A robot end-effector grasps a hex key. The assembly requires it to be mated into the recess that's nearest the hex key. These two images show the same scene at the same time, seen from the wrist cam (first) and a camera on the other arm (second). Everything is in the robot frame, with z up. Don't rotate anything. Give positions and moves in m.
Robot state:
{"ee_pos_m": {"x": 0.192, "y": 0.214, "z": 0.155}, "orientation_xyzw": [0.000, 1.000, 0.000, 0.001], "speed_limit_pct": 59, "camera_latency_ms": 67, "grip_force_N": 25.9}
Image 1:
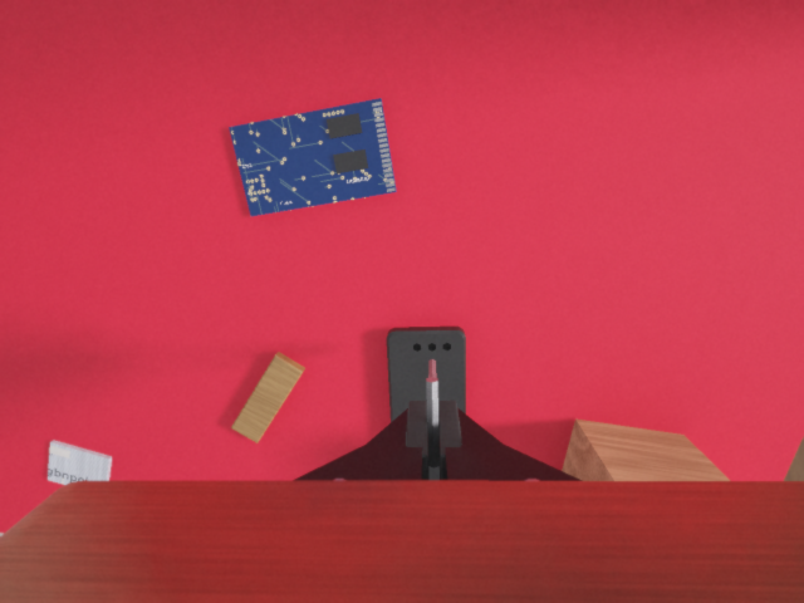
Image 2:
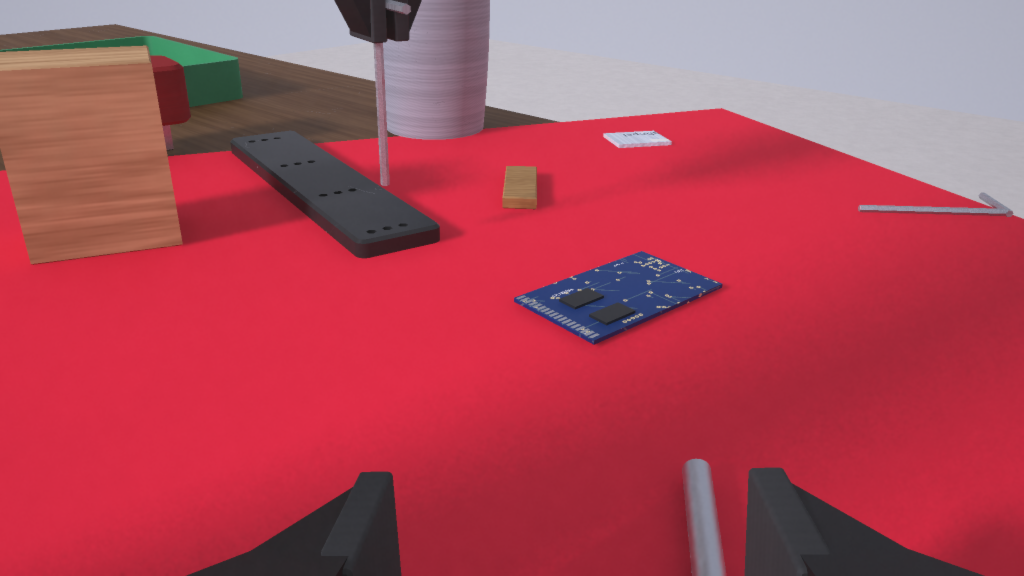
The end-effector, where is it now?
{"x": 0.192, "y": 0.214, "z": 0.155}

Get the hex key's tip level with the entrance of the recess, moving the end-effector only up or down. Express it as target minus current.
{"x": 0.000, "y": 0.000, "z": -0.017}

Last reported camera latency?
67 ms

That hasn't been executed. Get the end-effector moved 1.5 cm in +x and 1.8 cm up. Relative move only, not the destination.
{"x": 0.015, "y": 0.000, "z": 0.018}
